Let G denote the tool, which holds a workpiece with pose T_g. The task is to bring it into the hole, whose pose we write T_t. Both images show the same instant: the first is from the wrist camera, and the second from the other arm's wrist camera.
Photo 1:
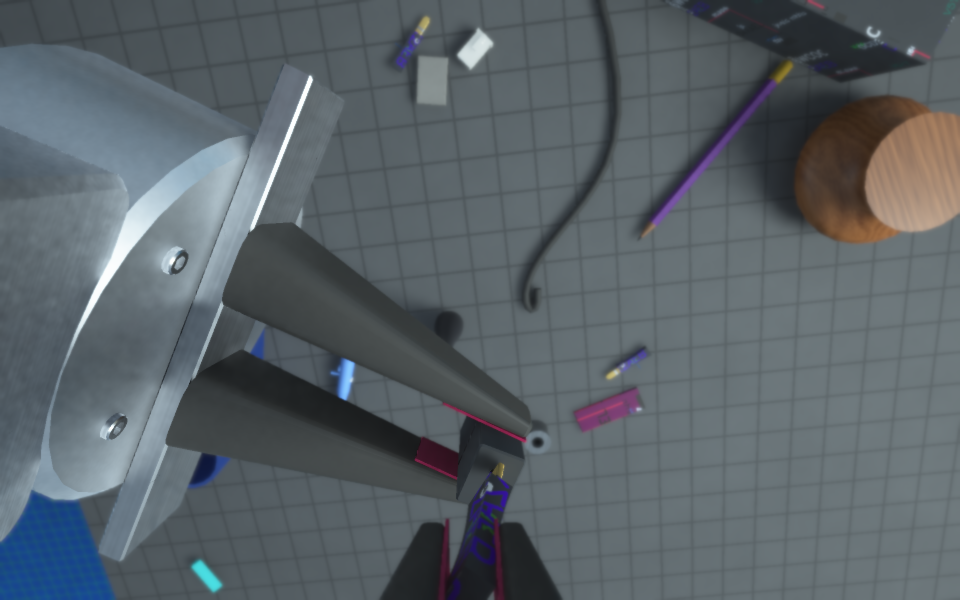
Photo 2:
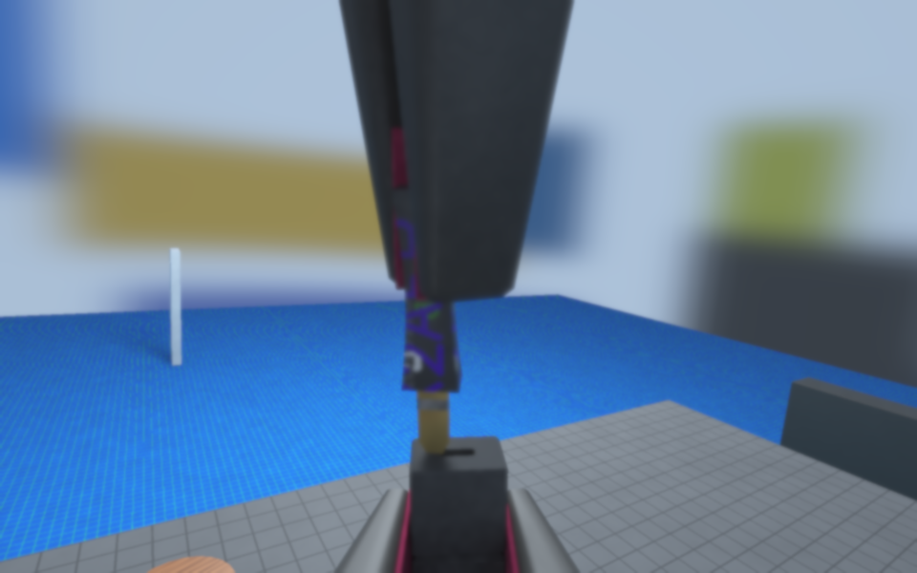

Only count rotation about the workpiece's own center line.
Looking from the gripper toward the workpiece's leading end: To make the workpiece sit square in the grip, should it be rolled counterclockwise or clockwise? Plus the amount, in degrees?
31° counterclockwise
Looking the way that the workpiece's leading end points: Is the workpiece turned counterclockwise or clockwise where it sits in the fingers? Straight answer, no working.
clockwise
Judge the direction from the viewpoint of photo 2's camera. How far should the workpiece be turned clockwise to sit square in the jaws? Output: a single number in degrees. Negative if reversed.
-31
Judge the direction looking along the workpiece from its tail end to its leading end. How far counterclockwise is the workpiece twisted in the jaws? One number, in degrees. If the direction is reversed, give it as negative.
-31
